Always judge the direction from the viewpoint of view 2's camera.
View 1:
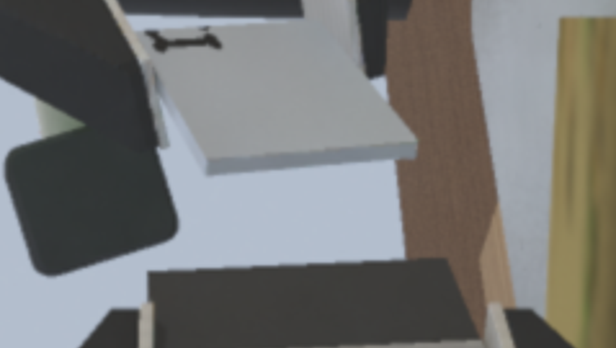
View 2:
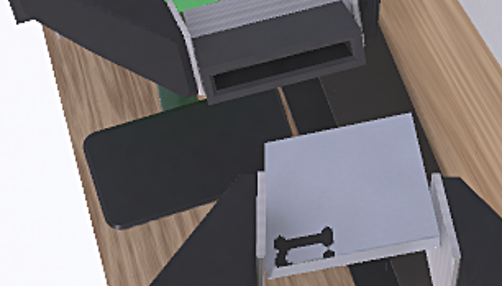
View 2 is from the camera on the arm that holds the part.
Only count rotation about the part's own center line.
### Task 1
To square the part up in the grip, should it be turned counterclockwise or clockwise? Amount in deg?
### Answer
Clockwise, 15 degrees
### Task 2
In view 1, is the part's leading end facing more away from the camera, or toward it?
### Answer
Toward
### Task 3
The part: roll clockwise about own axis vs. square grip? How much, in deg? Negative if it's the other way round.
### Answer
-15
